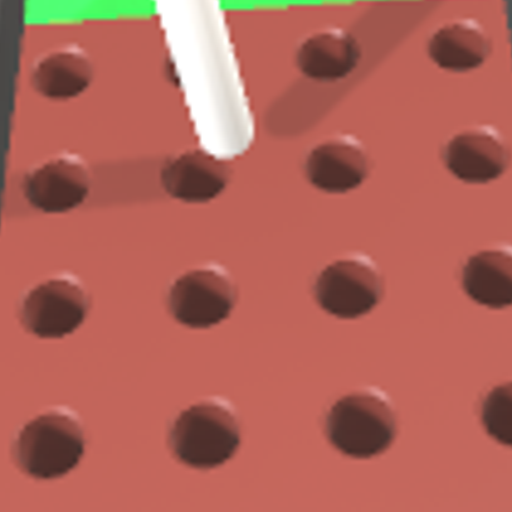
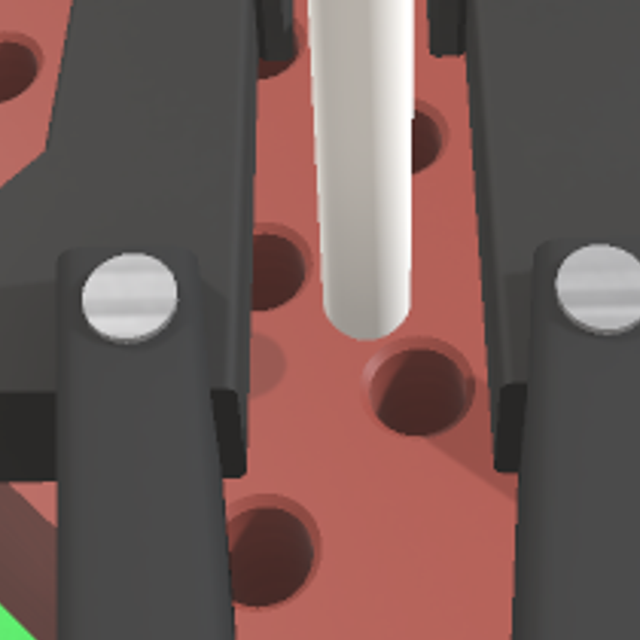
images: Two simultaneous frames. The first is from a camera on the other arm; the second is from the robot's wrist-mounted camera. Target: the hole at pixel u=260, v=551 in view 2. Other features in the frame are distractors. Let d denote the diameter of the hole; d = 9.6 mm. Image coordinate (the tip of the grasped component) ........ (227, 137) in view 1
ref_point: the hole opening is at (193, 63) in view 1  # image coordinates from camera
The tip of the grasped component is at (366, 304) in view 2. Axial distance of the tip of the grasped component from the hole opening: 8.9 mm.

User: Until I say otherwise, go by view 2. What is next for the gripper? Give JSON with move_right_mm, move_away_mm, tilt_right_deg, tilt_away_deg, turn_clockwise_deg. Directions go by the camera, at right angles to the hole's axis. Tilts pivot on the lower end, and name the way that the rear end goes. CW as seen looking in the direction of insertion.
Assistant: {"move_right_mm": -14.0, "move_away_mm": -17.3, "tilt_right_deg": -3, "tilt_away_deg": 5, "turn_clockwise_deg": 0}
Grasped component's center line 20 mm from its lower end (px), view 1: (204, 59)
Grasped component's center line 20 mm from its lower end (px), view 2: (364, 186)
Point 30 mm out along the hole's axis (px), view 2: (216, 368)
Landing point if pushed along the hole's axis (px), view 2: (374, 356)
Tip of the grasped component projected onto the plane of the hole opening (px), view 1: (231, 169)
